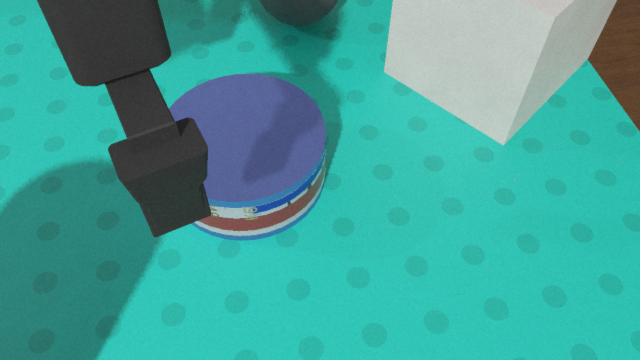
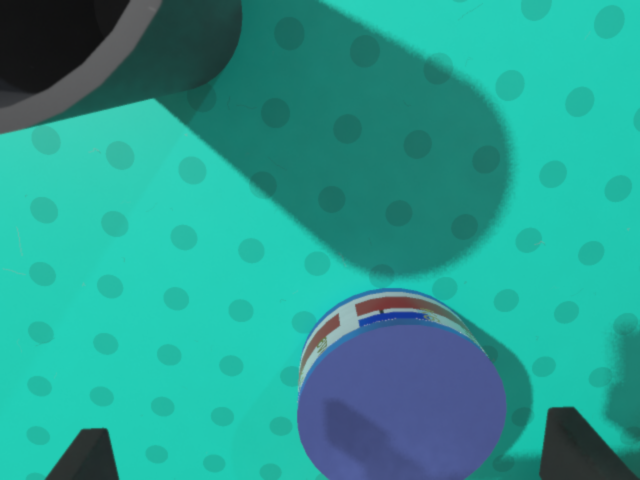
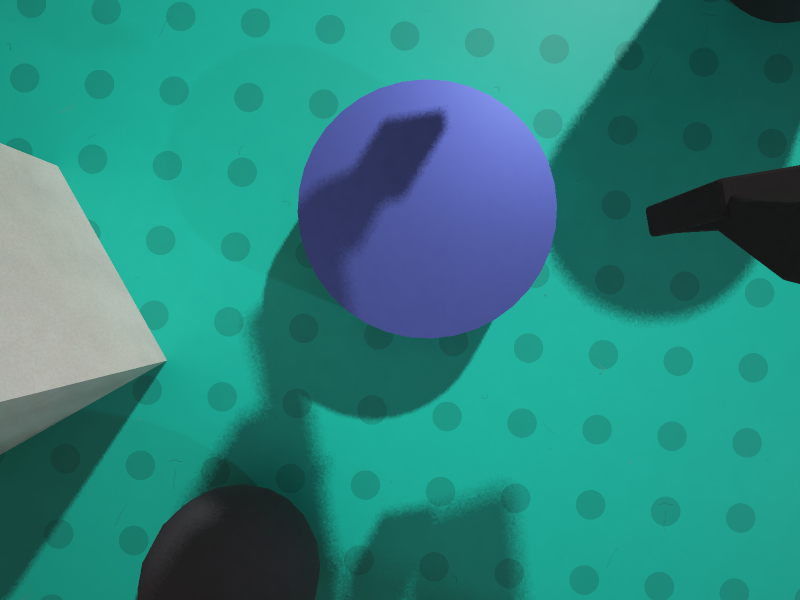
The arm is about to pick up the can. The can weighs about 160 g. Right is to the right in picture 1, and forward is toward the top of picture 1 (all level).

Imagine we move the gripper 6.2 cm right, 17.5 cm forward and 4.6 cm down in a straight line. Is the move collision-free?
Yes
